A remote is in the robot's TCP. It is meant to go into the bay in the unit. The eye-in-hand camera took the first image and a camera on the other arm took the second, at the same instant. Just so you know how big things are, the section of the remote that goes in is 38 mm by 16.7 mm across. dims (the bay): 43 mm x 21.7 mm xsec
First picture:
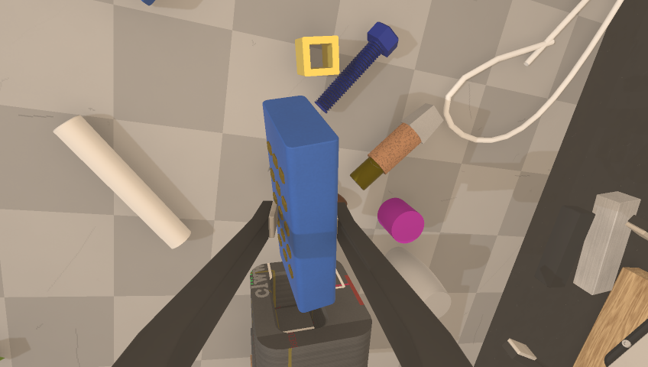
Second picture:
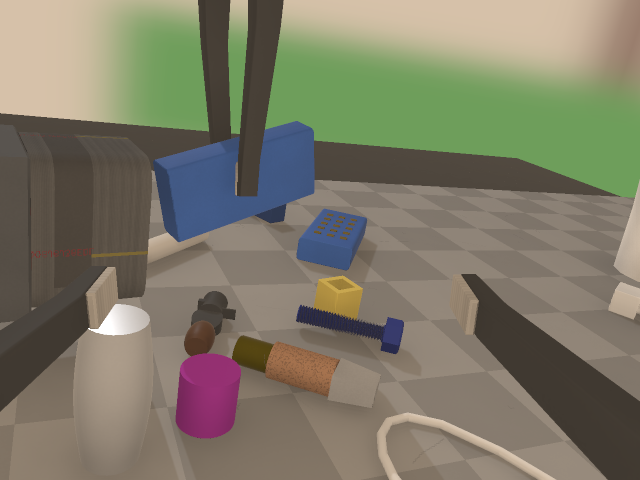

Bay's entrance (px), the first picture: [295, 297]
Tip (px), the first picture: [305, 275]
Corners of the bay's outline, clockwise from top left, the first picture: [268, 274], [307, 270], [328, 324], [279, 332]
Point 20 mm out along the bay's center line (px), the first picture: [296, 262]
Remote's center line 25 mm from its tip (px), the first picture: [303, 236]
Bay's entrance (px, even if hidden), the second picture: [129, 209]
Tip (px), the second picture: [166, 202]
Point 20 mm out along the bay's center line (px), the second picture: [172, 209]
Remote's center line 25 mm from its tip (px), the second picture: [213, 187]
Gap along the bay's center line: 15.4 mm
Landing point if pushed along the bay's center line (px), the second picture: [132, 202]
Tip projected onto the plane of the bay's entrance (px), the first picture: [305, 302]

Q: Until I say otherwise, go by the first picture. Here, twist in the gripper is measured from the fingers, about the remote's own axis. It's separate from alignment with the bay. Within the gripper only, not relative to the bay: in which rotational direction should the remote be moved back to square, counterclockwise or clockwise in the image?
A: Clockwise

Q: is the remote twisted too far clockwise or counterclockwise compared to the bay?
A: counterclockwise

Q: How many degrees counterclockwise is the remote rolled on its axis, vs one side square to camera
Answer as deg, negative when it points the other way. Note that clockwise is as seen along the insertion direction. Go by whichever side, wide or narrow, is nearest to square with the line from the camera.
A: 14

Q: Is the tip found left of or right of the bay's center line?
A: Right

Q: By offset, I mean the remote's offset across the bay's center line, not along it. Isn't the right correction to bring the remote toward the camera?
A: No

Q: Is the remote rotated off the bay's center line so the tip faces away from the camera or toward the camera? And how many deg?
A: 16° away

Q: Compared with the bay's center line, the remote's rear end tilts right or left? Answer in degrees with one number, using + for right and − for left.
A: -3

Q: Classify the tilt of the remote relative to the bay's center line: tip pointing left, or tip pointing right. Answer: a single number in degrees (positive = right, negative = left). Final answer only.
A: 3
